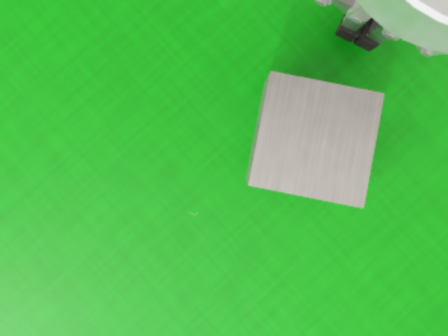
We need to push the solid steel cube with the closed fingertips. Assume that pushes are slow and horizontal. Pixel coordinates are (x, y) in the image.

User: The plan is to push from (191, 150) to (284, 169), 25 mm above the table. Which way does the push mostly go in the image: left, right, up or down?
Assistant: right

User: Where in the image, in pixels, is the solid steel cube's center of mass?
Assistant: (308, 139)

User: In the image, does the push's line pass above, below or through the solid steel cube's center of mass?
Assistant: Below it

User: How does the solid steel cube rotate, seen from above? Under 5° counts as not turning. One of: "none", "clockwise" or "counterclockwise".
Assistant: counterclockwise
